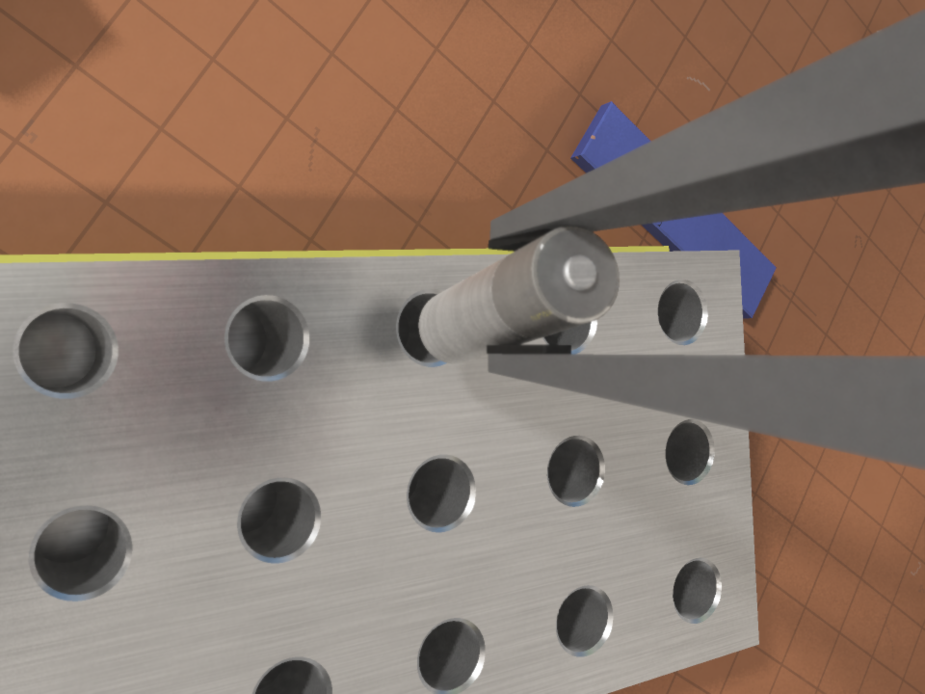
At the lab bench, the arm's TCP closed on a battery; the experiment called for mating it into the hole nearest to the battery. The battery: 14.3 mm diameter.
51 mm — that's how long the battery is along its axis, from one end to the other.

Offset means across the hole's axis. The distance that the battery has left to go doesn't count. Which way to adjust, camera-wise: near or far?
Far.
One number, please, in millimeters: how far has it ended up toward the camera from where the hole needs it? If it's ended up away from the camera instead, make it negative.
+3.2 mm
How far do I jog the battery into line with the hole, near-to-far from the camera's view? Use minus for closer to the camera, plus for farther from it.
+3.2 mm
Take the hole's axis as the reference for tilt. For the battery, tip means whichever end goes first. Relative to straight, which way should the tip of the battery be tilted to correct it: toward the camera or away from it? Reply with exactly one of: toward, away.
toward
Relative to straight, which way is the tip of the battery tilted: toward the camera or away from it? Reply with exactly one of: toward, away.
away
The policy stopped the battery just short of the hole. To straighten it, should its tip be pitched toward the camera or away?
Its tip should be pitched toward the camera.
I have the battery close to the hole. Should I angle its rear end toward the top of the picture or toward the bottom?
Bottom
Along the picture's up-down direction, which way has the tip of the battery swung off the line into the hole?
Downward
